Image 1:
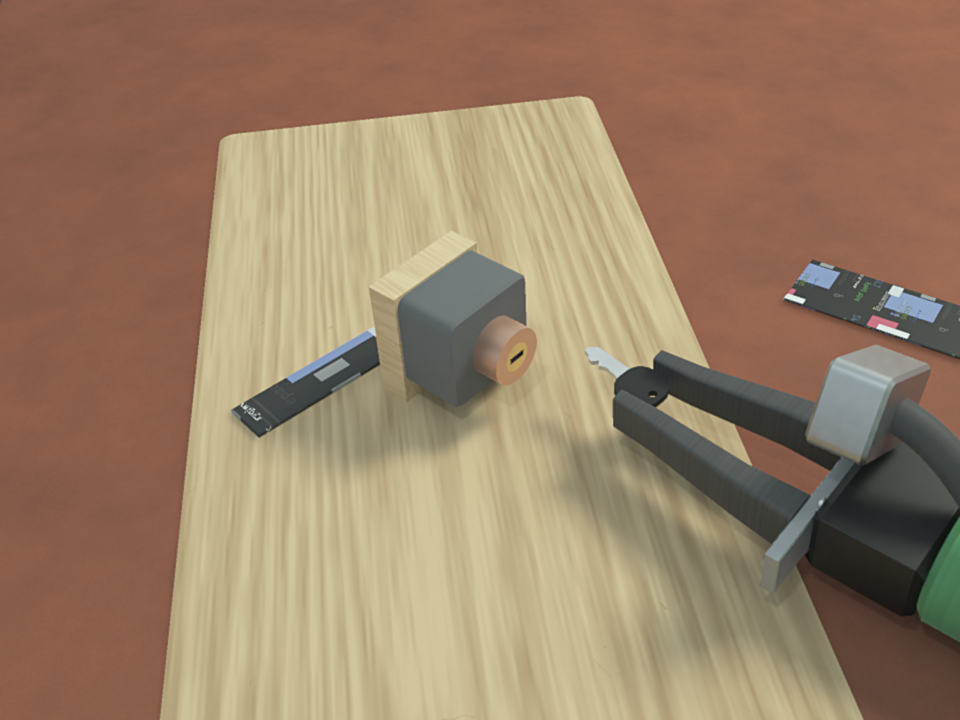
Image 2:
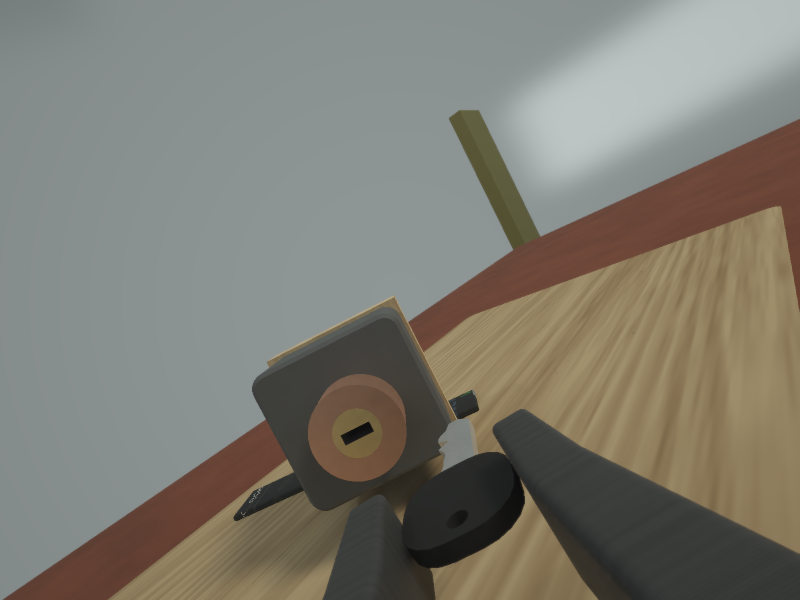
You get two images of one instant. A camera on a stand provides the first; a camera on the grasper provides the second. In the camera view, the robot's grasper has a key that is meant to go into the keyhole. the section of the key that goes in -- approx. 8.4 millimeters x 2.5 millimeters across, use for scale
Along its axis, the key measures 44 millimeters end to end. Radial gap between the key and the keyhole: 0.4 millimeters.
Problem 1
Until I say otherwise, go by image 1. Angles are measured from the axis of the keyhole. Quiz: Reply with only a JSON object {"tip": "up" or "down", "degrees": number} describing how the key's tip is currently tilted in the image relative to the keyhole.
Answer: {"tip": "up", "degrees": 7}

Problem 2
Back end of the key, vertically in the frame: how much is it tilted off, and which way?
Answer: 7°, down

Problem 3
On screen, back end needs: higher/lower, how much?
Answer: Higher, 7°

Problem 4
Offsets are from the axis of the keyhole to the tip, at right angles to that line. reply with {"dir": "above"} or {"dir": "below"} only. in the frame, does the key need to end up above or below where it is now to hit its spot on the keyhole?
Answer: {"dir": "below"}

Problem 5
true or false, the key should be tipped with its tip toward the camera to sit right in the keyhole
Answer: true

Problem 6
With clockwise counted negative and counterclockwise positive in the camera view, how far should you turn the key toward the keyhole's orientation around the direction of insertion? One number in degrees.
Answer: -4°

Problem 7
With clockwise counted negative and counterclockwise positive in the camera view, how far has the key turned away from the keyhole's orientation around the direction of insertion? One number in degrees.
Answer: +4°

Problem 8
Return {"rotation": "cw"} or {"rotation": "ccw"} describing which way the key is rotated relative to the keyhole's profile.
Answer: {"rotation": "ccw"}

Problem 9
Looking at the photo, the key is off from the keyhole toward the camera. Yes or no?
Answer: No

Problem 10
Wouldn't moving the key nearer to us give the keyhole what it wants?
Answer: Yes
